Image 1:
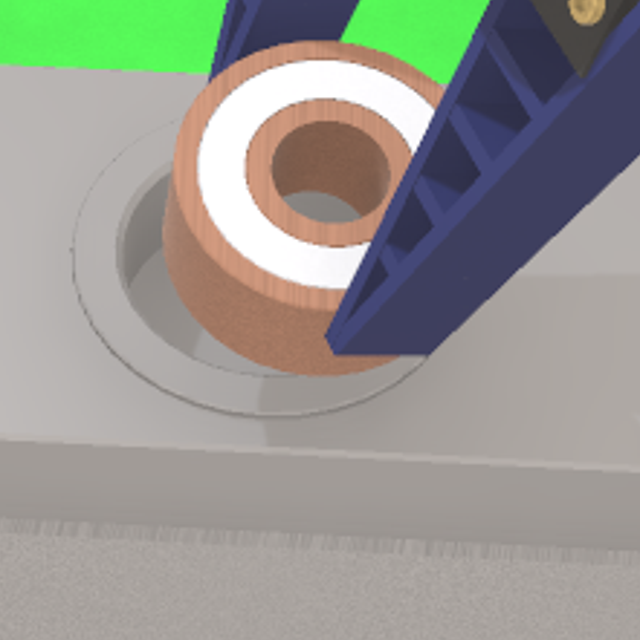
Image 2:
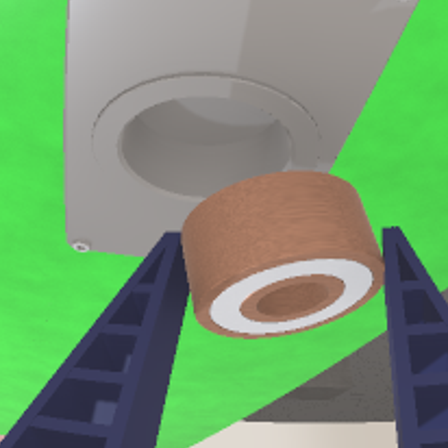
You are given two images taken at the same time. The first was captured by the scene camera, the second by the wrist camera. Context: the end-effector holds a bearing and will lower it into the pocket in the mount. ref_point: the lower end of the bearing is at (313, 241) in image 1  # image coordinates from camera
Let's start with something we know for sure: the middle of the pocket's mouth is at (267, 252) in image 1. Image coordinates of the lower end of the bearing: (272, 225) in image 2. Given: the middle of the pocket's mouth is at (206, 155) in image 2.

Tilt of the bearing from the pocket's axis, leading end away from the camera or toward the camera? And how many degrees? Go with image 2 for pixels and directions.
Away, 1°
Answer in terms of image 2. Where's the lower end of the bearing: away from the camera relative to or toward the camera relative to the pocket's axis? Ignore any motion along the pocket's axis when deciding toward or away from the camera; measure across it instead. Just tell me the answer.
Toward
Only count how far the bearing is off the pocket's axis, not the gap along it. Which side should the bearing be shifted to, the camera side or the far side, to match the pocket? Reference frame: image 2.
The far side, 2.3 mm.
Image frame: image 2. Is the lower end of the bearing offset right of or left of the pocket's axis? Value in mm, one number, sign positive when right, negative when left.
+16.3
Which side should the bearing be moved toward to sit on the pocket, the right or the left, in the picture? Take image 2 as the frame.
left
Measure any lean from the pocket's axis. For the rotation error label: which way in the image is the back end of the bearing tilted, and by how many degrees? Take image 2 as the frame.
Right, 9°
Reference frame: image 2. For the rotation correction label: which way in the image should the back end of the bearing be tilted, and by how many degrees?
Left, 9°
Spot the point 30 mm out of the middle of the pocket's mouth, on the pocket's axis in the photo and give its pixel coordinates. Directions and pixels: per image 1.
(278, 133)
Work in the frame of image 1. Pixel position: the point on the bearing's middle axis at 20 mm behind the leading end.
(330, 174)
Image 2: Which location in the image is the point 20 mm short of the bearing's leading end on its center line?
(292, 297)
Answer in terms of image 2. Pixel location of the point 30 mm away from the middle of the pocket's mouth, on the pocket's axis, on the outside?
(206, 254)
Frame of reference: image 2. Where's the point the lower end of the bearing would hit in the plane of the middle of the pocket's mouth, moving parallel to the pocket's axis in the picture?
(266, 149)
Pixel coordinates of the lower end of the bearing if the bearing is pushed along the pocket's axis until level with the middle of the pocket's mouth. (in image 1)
(302, 332)
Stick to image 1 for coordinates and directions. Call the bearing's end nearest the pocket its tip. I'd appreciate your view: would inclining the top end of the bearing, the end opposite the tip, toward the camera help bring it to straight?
No
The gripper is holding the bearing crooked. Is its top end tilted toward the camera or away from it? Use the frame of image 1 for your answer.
toward
